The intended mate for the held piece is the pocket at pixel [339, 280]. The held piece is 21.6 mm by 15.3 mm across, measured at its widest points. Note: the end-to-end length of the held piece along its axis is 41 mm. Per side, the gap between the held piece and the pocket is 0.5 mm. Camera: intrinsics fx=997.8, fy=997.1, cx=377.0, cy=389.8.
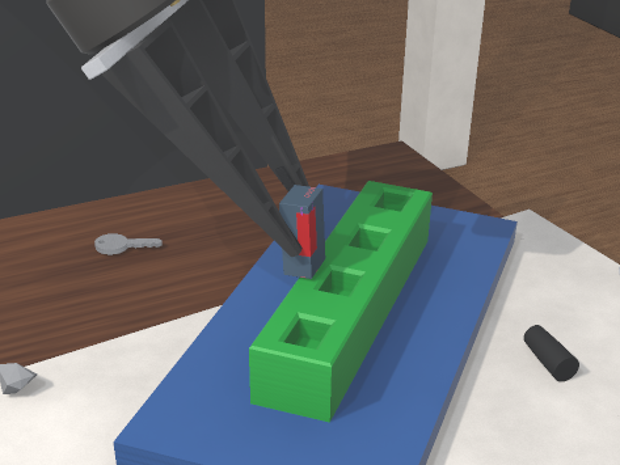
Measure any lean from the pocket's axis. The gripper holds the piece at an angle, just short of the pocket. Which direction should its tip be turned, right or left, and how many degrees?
Left, 3 degrees
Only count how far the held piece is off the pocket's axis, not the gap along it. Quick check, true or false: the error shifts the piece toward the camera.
False
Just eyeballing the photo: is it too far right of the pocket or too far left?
It's too far left.
